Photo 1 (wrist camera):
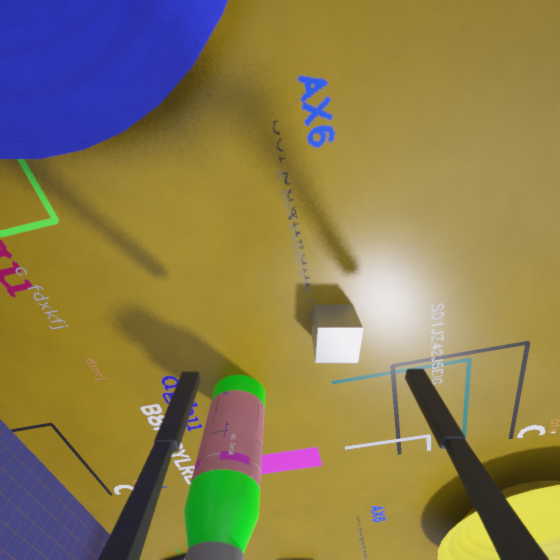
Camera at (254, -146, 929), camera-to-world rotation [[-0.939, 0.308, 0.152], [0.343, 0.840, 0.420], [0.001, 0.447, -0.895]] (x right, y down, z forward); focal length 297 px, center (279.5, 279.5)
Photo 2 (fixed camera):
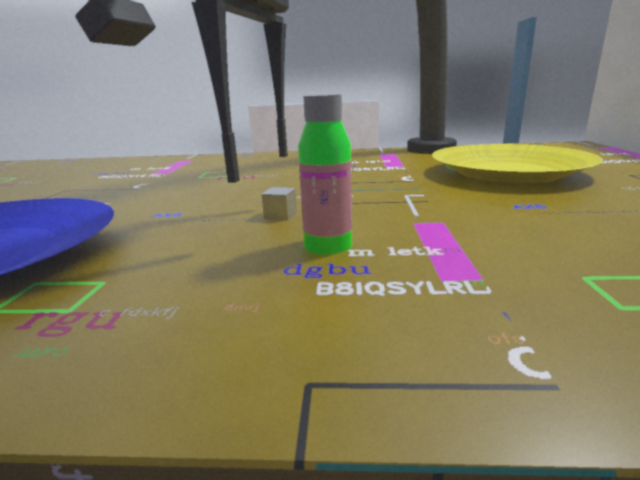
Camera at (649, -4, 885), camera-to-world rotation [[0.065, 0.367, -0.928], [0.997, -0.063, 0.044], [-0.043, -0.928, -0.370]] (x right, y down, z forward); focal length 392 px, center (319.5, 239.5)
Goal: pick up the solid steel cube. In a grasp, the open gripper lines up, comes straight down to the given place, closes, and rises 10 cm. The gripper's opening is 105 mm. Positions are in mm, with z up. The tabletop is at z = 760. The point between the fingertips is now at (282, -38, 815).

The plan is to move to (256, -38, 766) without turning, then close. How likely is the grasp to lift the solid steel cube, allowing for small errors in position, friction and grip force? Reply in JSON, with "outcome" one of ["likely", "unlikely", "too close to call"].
{"outcome": "too close to call"}
